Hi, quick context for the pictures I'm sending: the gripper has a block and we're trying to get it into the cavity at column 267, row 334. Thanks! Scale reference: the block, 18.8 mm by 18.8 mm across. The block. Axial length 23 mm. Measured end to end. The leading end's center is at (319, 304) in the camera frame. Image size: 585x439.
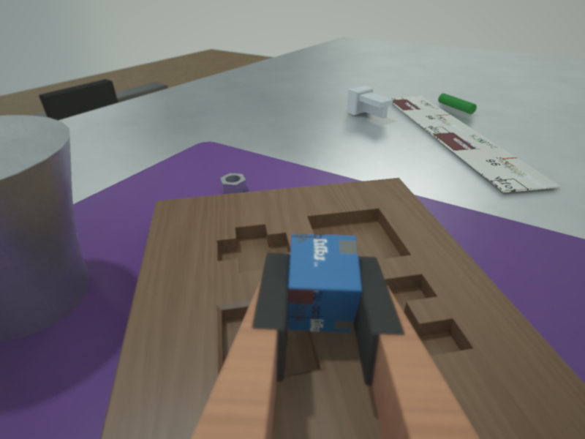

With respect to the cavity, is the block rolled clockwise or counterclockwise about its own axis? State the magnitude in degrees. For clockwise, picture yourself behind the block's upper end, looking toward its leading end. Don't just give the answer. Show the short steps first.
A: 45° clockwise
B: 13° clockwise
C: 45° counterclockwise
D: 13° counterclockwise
Across its leading end, its midline runs from (289, 302) to (348, 305)
Matched to the cavity, that would run from (290, 308) to (347, 299)
So it's rolled about 13° clockwise
Answer: B

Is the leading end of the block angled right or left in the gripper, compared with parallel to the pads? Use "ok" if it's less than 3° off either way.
ok

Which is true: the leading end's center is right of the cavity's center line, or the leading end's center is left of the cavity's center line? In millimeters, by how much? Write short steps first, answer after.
Leading end at (319, 304), cavity at (267, 334)
Gap along the axis ≈ 2.2 mm
Pushed straight in, it lands at (318, 308)
Its miss has a component of 51.9 px right
Scale that way ≈ 3.22 px/mm
Offset = 51.9 / 3.22 = 16.1 mm
Answer: 16.1 mm right

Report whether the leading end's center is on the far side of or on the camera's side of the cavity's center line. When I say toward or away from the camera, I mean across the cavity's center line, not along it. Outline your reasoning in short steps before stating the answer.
Leading end at (319, 304), cavity at (267, 334)
Gap along the axis ≈ 2.2 mm
Pushed straight in, it lands at (318, 308)
Its miss has a component of 25.5 px away from the camera
Scale that way ≈ 2.57 px/mm
Offset = 25.5 / 2.57 = 9.9 mm
Answer: far side

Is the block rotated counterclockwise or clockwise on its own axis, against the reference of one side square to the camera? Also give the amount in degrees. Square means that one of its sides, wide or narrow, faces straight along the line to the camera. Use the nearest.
7° counterclockwise

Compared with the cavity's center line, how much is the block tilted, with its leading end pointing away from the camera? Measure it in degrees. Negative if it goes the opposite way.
+12

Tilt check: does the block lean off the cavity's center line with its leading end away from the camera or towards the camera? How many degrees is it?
12° away

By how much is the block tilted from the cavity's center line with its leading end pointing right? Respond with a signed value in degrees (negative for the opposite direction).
-1

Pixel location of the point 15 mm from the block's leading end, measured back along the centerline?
(322, 277)

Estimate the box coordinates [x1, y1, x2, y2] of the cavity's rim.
[220, 296, 321, 383]

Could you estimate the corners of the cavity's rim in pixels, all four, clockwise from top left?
(220, 307), (301, 296), (321, 366), (223, 383)

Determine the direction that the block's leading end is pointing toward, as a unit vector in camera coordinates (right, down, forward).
[-0.01, 0.69, 0.72]

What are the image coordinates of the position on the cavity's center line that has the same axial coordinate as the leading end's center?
(266, 329)

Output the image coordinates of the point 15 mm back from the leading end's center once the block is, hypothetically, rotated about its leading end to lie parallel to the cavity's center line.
(320, 268)
